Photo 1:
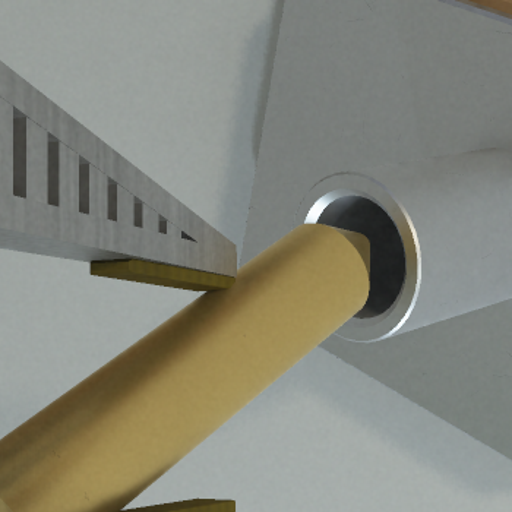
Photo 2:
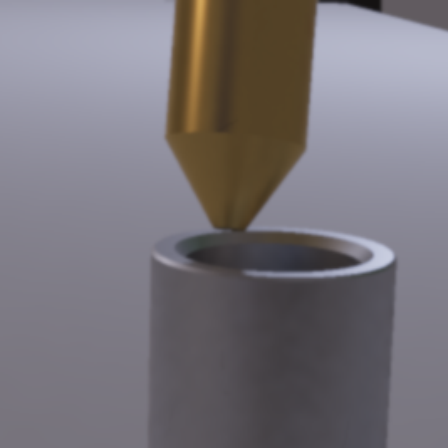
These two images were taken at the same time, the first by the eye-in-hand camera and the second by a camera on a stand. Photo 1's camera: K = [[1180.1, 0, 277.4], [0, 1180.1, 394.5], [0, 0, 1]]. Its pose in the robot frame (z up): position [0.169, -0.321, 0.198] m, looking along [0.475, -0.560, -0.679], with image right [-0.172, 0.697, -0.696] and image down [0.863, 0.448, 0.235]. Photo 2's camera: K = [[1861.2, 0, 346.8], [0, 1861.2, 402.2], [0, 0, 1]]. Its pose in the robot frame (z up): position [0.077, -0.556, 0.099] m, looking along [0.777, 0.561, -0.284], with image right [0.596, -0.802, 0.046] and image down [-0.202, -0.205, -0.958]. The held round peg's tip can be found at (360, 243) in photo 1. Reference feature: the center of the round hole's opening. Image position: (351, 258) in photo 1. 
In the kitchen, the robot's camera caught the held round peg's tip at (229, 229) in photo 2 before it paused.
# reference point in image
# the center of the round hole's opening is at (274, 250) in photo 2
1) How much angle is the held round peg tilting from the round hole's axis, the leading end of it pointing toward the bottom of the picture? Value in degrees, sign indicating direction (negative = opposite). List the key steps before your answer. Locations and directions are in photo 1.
Leading end at (360, 243)
50 mm back along its center line: (144, 410)
If it were straight, that would be at (105, 301)
The difference has a component of 116.0 px toward the bottom of the picture
At about 7.81 px/mm, that's 116.0 / 7.81 = 14.9 mm
Its back end leans asin(14.9 / 50) = 17° that way, so its leading end points toward the top of the picture
Answer: -17

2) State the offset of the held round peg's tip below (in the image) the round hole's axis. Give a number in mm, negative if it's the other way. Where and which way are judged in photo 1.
-2.0

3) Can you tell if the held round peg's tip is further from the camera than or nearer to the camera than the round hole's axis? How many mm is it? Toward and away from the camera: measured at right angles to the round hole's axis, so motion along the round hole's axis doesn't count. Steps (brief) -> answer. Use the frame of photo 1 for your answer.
Photo 1: leading end at (360, 243), round hole at (351, 258)
Photo 2: leading end at (229, 229), round hole at (274, 250)
Let g be the gap along the axis, d the offset away from photo 1's camera, and s the offset downward in photo 1
s ≈ -2.0 mm
In photo 1 it looks -2.0 mm out along the axis: 0.67 g + 0.74 d + 0.01 s = -2.0
In photo 2 it looks 2.1 mm out along the axis: 0.98 g - 0.02 d + 0.21 s = 2.1
Solving: g = 2.5 mm, d = -4.9 mm
Answer: Nearer, 4.9 mm

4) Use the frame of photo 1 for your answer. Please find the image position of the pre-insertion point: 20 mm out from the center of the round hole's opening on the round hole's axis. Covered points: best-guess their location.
(263, 280)

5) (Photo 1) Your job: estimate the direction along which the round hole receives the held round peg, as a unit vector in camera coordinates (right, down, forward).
[0.70, -0.23, 0.68]

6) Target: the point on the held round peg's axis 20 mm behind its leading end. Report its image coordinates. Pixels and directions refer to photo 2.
(242, 50)

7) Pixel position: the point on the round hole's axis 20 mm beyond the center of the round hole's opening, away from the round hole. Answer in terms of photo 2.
(280, 70)

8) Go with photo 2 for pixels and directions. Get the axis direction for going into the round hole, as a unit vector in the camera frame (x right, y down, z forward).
[-0.05, 0.96, 0.28]

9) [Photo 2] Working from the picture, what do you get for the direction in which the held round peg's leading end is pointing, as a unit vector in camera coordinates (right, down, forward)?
[-0.08, 1.00, -0.01]

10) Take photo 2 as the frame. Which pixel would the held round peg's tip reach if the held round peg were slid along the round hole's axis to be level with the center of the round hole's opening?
(228, 251)

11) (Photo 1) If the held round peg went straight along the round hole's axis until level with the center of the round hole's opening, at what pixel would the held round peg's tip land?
(371, 241)
